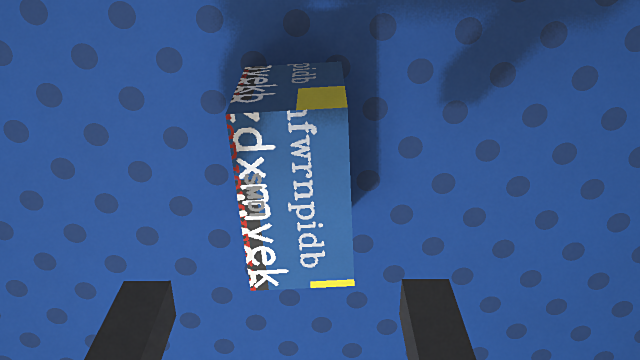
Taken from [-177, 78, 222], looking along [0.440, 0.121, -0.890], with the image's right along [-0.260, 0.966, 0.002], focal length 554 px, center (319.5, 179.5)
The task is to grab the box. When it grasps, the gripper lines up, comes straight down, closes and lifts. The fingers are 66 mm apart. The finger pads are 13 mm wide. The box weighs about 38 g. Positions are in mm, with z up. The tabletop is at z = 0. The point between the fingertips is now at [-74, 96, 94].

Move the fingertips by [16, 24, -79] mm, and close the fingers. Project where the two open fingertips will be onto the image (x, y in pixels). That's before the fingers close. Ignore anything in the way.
[265, 221] and [417, 220]

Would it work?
No

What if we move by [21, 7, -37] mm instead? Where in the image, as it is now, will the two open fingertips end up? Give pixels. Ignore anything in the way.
[206, 280] and [385, 279]

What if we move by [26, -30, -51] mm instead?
[119, 248] and [289, 247]
